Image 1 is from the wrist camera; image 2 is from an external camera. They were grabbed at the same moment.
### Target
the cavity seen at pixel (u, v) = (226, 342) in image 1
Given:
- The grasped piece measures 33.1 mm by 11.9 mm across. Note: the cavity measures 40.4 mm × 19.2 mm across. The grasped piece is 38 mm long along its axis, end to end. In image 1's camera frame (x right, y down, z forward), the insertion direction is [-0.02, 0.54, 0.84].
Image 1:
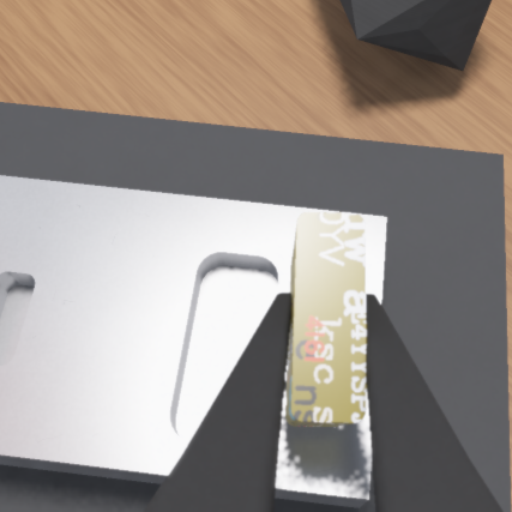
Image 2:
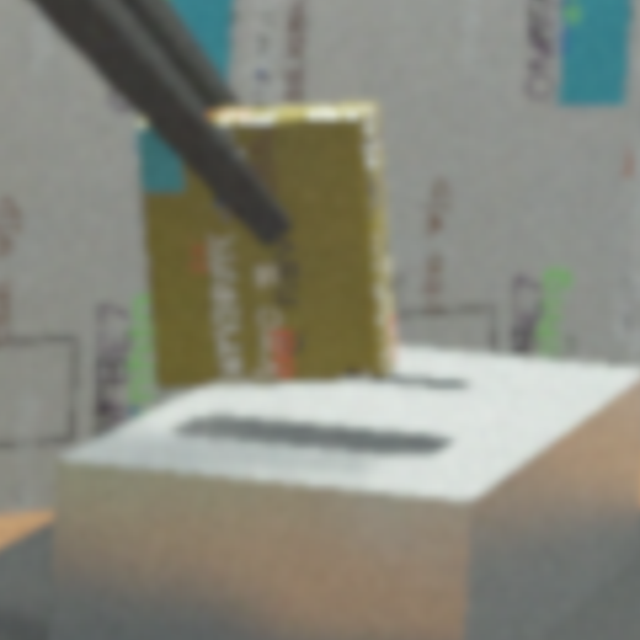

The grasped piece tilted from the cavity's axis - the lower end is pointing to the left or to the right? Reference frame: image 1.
Left
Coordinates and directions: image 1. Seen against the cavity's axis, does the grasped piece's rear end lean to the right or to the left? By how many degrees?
Right, 2 degrees
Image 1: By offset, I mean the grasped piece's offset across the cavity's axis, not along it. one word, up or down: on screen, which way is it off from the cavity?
down
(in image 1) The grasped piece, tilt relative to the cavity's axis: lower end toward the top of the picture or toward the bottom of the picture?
Up
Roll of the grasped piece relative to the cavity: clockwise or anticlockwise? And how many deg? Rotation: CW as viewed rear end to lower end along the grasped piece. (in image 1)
Anticlockwise, 5 degrees
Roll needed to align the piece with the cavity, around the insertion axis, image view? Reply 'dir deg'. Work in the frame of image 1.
cw 5
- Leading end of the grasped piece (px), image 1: (316, 338)
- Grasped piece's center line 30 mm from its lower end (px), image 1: (326, 318)
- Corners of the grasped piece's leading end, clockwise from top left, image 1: (290, 256), (345, 258), (345, 427), (284, 426)
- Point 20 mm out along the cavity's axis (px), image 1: (219, 319)
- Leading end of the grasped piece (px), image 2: (277, 377)
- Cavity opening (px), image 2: (313, 435)
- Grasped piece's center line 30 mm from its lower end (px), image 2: (261, 167)
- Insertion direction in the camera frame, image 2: [-0.06, 0.99, 0.10]
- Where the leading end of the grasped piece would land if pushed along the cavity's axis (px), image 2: (273, 459)
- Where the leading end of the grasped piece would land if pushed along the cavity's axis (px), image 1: (315, 351)
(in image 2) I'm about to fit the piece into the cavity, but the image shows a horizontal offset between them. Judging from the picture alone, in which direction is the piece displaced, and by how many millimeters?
Left, 5.4 mm.
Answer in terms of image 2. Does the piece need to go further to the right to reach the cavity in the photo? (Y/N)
Y
